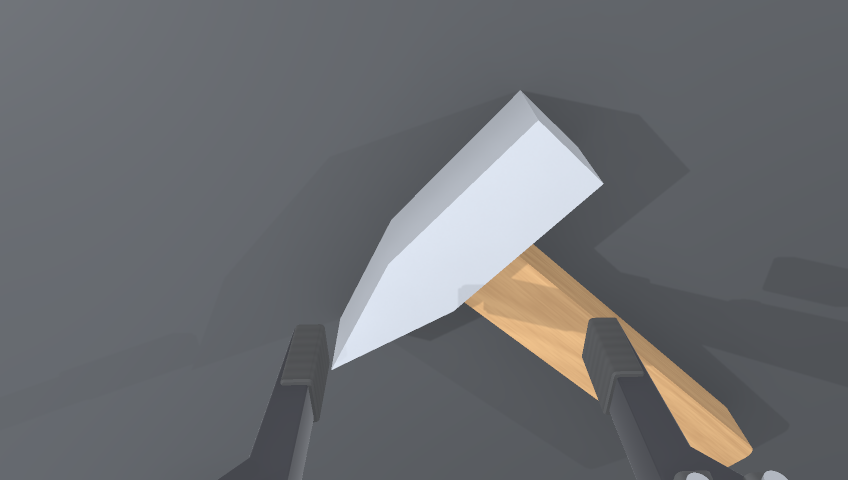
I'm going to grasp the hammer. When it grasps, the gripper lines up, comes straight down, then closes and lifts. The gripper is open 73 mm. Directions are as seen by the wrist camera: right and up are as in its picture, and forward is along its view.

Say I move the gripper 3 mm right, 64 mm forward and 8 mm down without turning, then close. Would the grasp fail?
Yes

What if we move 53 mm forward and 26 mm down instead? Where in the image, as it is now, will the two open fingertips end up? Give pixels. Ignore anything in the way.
(352, 386) and (543, 382)

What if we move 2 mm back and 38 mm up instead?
(326, 209) and (586, 204)

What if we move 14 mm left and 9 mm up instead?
(276, 310) and (534, 304)
